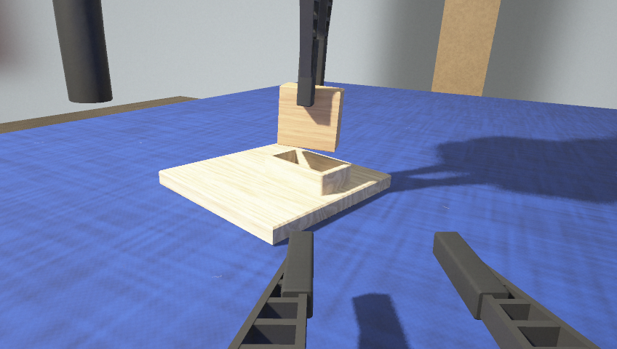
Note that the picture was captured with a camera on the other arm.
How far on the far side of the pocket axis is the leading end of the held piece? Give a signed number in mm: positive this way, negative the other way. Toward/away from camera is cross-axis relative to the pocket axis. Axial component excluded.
1.0

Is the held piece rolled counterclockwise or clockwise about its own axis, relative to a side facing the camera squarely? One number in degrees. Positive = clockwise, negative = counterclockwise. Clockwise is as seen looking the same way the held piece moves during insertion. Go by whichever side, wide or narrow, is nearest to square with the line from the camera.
12

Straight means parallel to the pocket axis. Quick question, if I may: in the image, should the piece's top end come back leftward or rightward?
It should come back 2° leftward.

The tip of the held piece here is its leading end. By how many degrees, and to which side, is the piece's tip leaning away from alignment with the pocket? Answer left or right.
2 degrees, left

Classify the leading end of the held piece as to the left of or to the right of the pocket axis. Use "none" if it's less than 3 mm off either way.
none

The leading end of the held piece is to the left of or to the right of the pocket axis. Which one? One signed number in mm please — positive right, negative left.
0.2

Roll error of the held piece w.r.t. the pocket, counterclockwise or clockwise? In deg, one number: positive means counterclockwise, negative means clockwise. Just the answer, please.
28

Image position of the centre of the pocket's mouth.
(307, 159)

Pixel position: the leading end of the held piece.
(308, 145)

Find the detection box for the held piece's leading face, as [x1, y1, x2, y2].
[278, 138, 337, 152]

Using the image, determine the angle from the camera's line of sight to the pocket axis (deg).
72

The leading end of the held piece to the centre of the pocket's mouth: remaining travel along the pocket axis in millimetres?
8.7 mm

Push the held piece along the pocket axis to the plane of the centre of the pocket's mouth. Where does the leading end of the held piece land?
(307, 159)

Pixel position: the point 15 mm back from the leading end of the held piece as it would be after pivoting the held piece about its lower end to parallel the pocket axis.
(309, 119)

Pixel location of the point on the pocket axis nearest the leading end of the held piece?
(308, 145)
